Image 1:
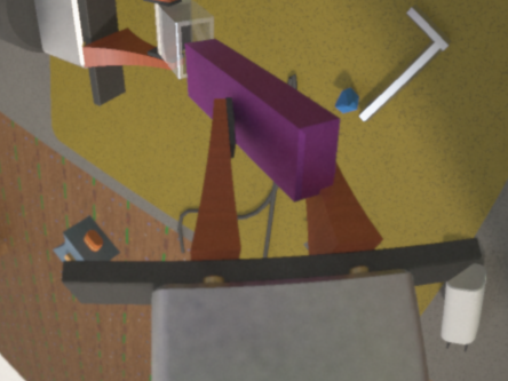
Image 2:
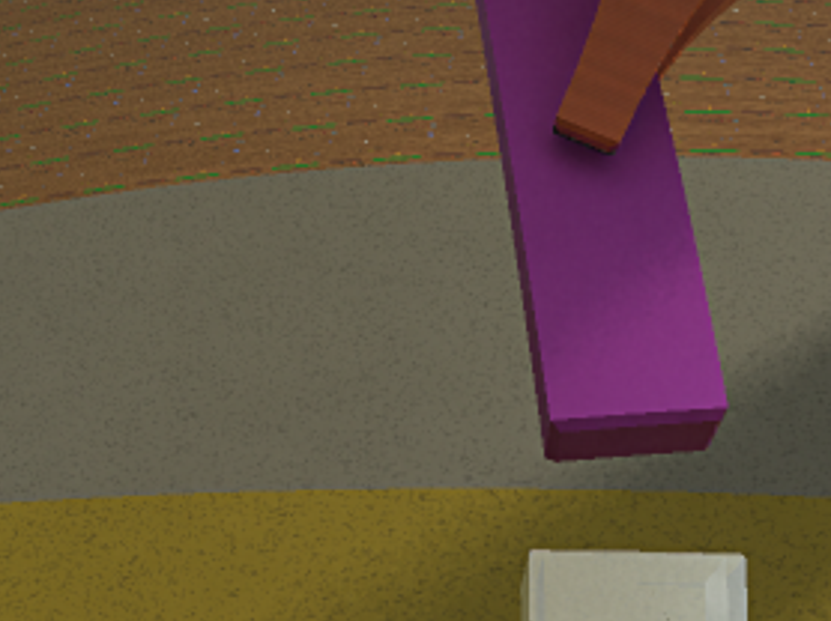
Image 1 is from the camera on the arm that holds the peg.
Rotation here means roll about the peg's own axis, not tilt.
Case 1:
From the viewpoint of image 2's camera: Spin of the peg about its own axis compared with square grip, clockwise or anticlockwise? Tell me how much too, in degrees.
2 degrees clockwise

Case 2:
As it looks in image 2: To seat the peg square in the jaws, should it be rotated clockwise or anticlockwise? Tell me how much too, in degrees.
2 degrees anticlockwise

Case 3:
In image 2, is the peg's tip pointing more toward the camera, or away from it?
toward
